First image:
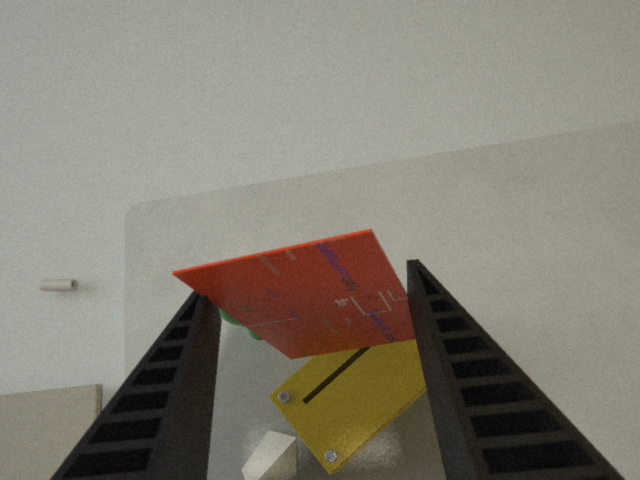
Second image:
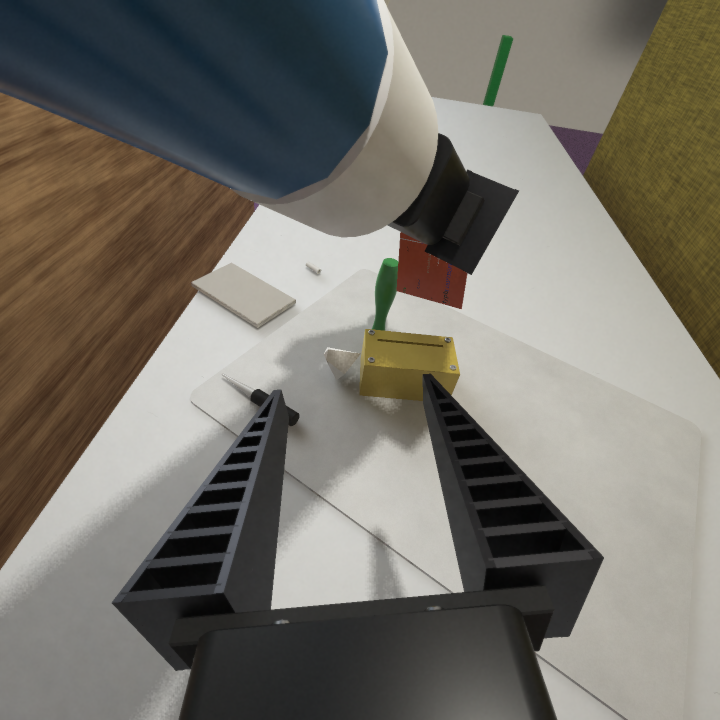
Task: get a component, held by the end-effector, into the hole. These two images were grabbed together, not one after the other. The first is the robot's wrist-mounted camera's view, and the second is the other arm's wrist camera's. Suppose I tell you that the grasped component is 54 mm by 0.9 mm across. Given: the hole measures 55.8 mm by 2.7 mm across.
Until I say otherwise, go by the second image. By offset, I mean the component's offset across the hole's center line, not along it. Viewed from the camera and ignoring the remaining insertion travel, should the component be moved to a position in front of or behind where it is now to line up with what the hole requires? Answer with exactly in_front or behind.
behind
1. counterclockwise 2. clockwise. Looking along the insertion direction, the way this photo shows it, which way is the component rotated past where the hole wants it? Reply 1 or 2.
2
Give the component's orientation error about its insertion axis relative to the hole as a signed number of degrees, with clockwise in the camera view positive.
35.1°
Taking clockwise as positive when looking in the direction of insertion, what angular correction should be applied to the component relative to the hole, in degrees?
-35.1°
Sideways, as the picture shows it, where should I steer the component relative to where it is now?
Further left
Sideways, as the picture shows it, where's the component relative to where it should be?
Too far right
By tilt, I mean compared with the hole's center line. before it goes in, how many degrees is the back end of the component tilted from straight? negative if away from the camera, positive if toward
-11.1°
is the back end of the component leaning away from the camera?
yes
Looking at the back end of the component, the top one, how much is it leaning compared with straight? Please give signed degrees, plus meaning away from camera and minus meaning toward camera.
+11.1°
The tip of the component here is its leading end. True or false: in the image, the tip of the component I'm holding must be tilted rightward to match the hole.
False
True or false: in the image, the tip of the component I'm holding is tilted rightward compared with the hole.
True
